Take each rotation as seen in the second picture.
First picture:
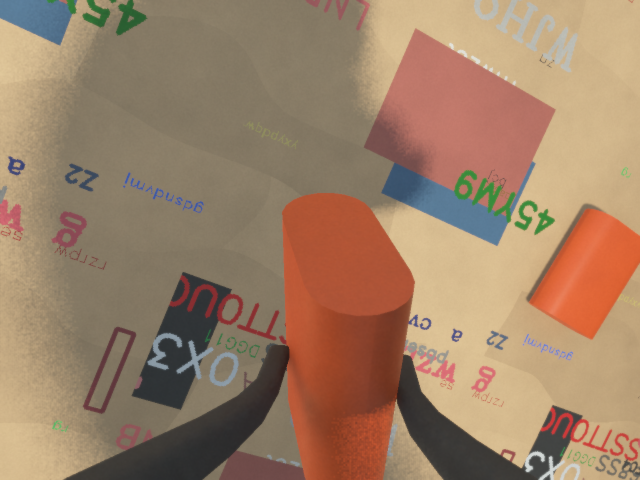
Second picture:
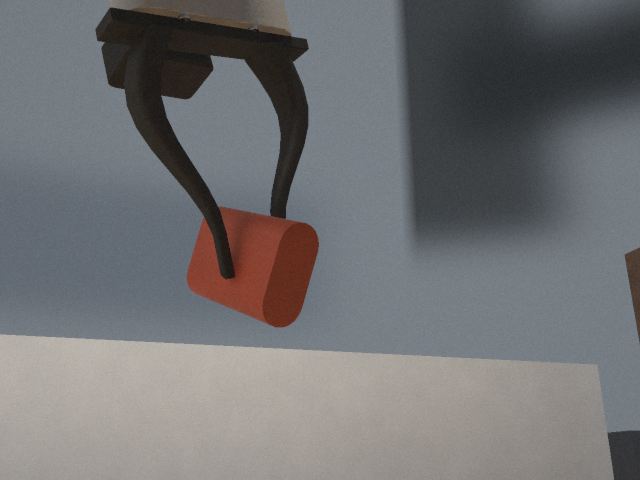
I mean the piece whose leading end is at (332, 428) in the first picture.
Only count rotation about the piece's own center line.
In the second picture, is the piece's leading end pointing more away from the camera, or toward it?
Toward
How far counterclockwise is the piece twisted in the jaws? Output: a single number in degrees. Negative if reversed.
-18
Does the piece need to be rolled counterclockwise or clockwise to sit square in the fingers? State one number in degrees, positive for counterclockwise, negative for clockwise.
18
